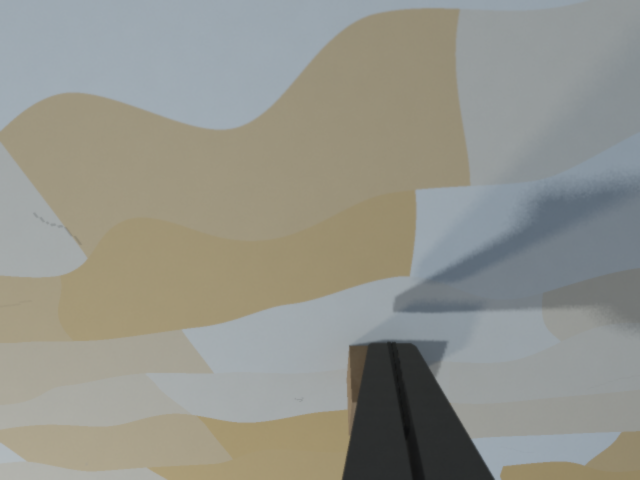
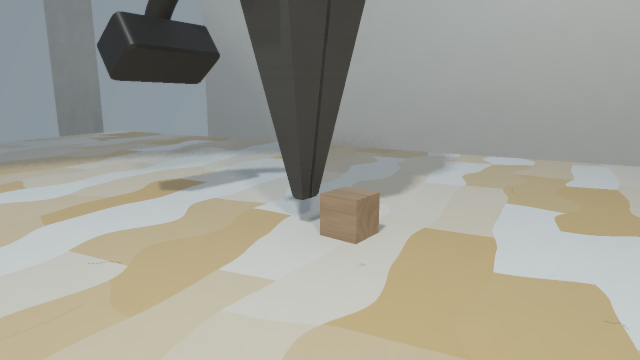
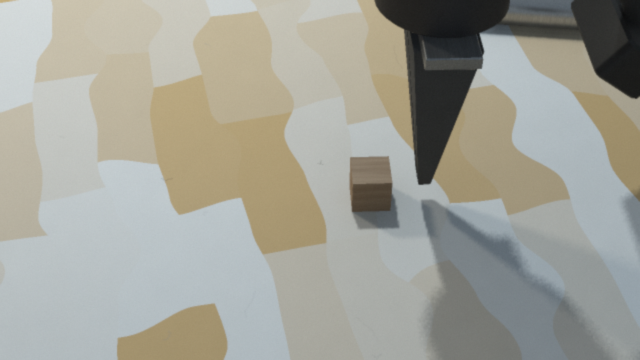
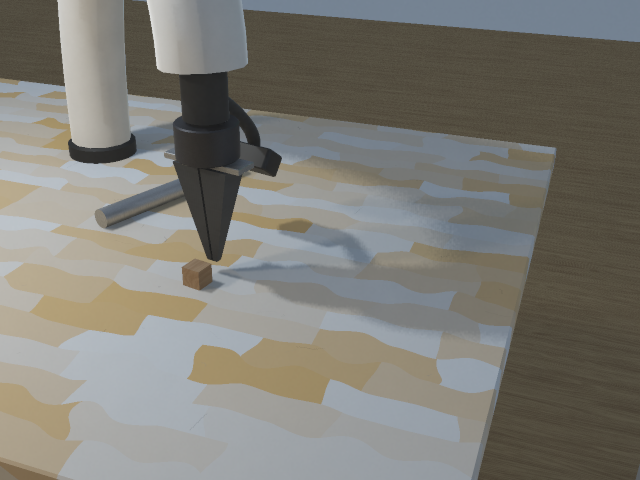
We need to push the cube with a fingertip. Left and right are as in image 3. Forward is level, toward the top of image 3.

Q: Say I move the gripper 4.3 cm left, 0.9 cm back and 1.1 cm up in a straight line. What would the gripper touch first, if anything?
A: The cube
